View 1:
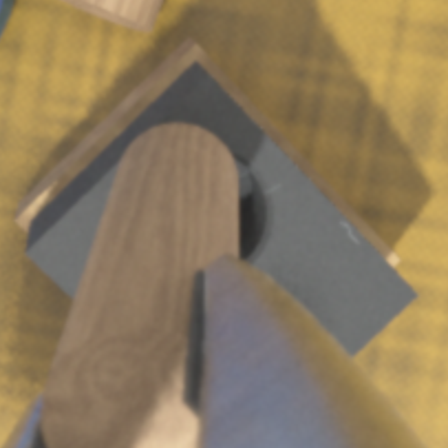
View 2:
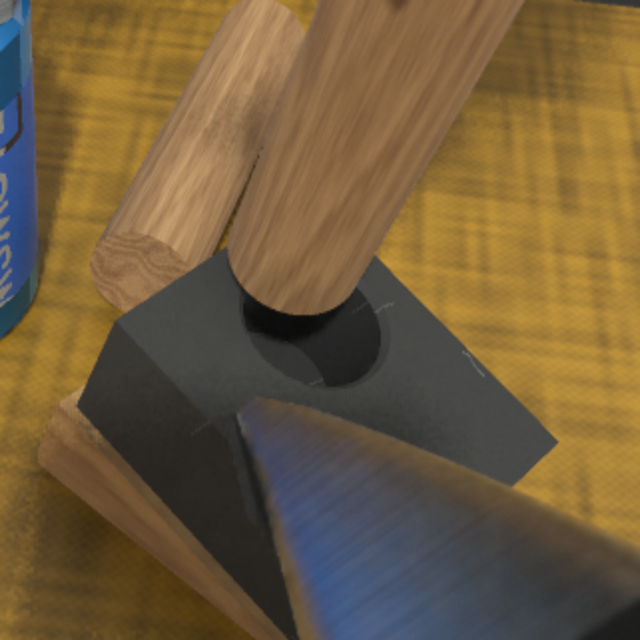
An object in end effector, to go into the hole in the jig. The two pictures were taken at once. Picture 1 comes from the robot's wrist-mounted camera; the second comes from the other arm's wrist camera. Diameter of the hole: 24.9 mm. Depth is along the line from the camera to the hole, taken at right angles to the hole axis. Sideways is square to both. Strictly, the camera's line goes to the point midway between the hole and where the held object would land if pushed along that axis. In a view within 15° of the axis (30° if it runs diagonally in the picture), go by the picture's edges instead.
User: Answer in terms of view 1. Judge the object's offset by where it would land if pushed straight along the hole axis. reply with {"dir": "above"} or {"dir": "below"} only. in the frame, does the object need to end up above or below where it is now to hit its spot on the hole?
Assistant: {"dir": "below"}

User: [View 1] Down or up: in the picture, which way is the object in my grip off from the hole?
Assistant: up

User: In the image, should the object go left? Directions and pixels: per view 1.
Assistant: No

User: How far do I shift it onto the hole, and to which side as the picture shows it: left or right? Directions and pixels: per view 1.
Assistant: 6 mm to the right

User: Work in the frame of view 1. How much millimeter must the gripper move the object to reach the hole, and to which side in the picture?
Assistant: 6 mm to the right

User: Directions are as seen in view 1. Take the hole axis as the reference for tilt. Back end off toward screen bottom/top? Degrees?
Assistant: Toward screen bottom, 5°

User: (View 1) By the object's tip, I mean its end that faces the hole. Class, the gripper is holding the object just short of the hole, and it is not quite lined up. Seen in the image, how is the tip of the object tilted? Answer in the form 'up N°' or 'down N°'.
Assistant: up 5°

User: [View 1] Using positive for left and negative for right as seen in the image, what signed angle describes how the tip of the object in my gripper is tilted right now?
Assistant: -7°

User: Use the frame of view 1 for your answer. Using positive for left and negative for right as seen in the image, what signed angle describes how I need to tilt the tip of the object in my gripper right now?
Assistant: 7°

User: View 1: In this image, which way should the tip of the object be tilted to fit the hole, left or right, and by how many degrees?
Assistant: Left, 7 degrees
